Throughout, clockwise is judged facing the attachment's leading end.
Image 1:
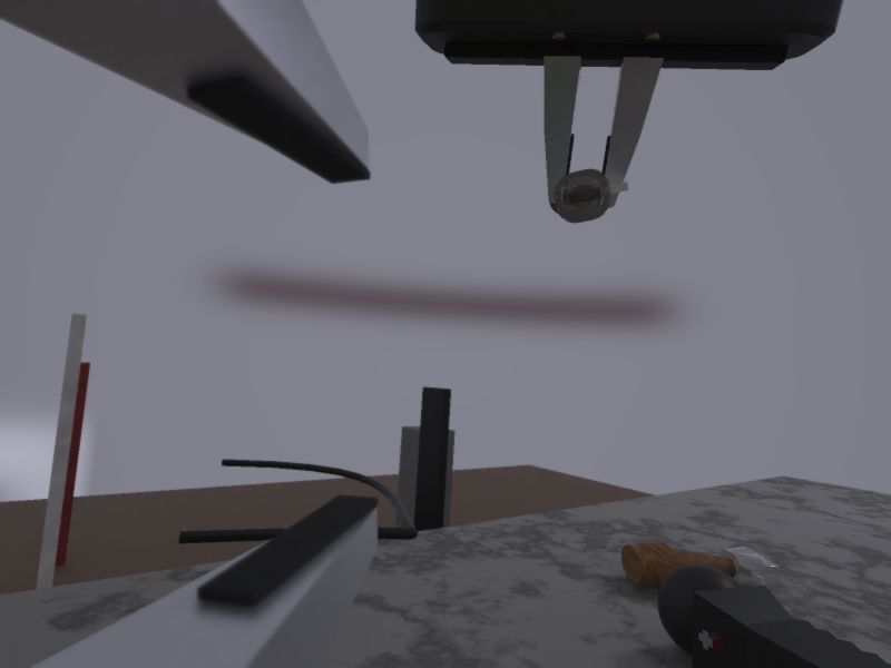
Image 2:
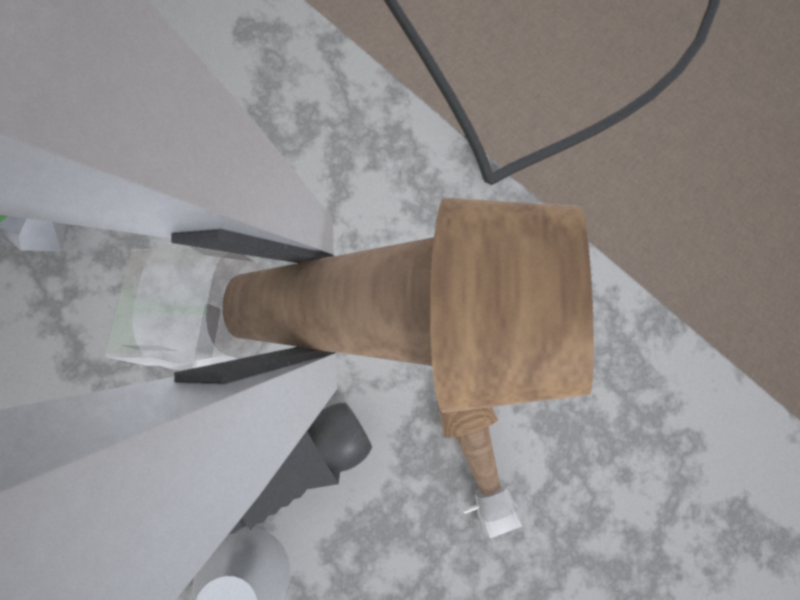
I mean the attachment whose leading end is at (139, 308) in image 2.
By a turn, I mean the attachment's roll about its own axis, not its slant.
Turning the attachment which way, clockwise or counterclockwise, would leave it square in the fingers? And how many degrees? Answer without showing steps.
Clockwise, 17°
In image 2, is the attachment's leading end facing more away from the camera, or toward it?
Away
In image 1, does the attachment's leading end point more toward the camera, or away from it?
Toward
